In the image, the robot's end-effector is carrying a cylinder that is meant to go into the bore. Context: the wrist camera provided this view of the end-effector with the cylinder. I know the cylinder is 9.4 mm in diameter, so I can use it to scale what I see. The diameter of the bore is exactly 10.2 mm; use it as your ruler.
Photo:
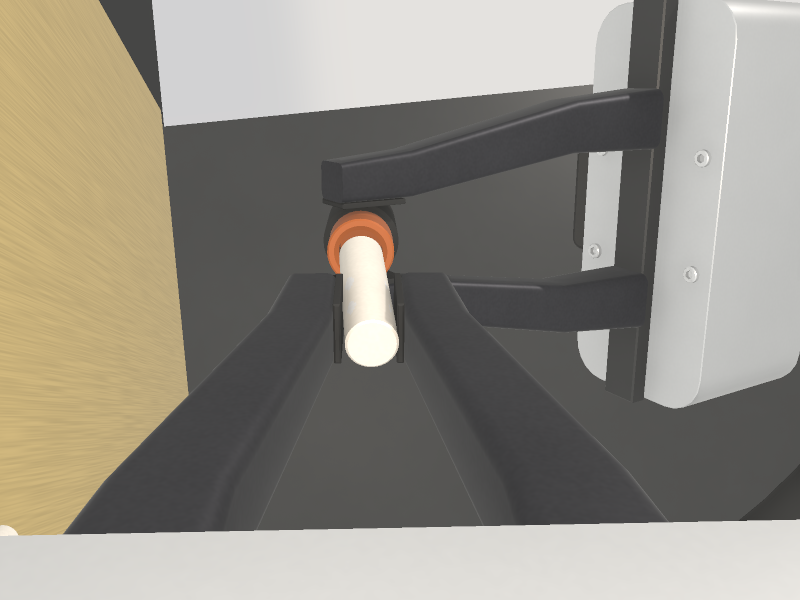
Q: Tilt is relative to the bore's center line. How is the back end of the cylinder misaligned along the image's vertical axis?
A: Tilted down
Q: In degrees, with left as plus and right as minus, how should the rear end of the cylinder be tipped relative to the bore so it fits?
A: +3°
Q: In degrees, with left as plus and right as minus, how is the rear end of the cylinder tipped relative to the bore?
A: -3°
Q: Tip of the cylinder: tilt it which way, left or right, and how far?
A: 3° to the right
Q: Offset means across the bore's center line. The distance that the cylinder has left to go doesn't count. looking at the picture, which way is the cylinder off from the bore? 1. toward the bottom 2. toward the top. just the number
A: 2
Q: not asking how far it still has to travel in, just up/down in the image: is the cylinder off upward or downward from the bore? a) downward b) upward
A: b
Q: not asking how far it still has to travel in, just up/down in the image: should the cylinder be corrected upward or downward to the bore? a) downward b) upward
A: a
